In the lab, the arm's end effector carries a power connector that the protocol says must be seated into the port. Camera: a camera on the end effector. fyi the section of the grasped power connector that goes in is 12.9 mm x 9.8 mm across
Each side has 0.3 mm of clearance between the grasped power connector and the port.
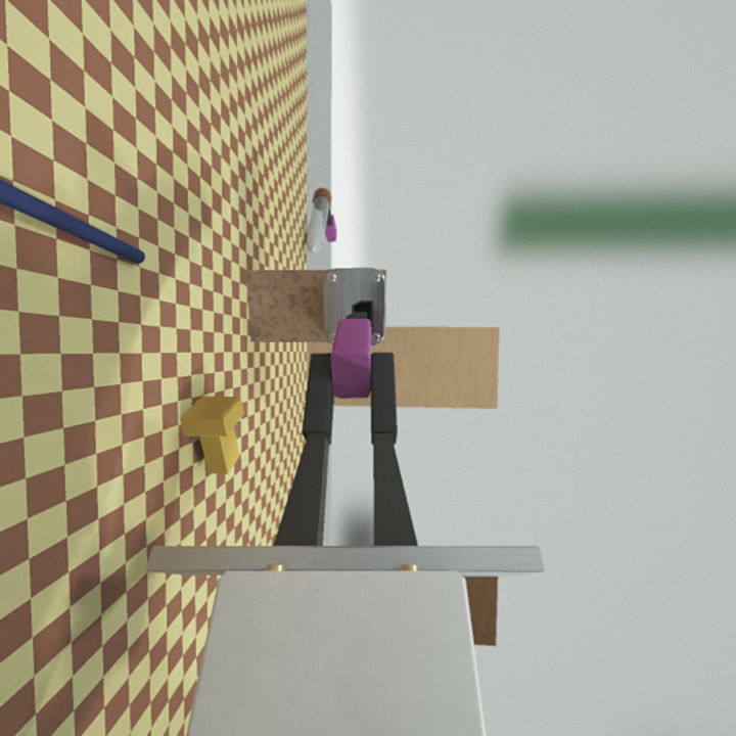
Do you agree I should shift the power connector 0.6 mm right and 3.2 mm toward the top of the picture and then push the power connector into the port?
No. Tilt the power connector's rear end 3° left and 18° toward the top of the picture, pivoting on its tip. Then make that move, and push it straight in.
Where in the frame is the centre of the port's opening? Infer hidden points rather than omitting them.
x=362, y=314
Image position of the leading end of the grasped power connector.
x=356, y=324
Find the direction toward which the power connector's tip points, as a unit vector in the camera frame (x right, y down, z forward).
[0.01, -0.49, 0.87]
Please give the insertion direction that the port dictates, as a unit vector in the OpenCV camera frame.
[0.06, -0.21, 0.98]
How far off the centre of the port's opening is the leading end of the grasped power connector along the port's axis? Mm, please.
Unclear from nearly end-on: roughly 28 to 49 mm. A look from the side would help.
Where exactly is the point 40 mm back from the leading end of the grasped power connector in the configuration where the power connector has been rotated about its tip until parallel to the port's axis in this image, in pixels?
x=346, y=333
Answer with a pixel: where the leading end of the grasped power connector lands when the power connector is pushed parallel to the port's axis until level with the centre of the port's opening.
x=361, y=319
